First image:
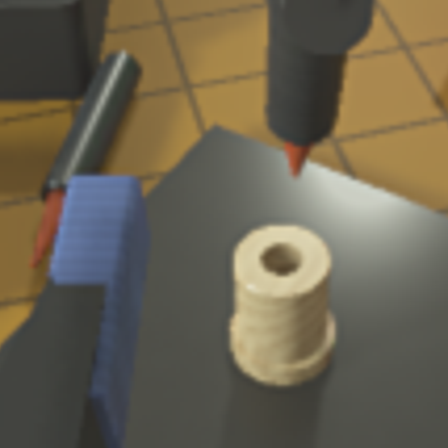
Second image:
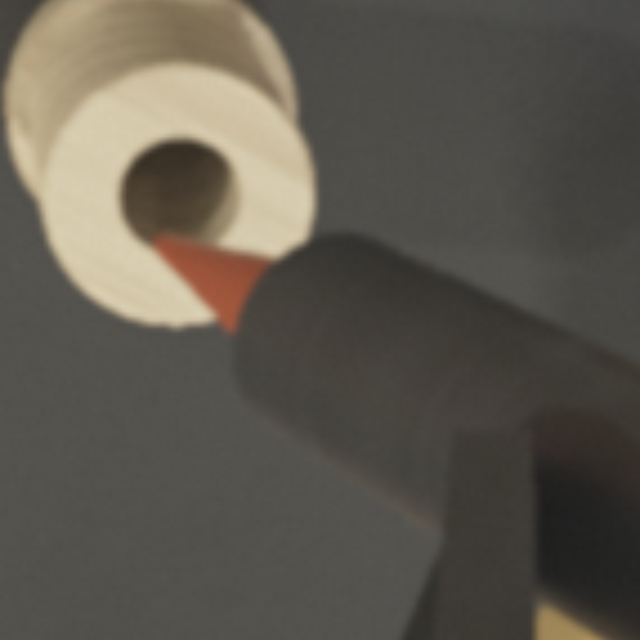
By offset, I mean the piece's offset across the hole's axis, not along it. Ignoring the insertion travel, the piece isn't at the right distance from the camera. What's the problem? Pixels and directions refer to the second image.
It's too close to the camera.
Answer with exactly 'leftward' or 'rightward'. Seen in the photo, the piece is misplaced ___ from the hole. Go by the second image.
leftward
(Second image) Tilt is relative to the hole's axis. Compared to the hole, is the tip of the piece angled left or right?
Left.
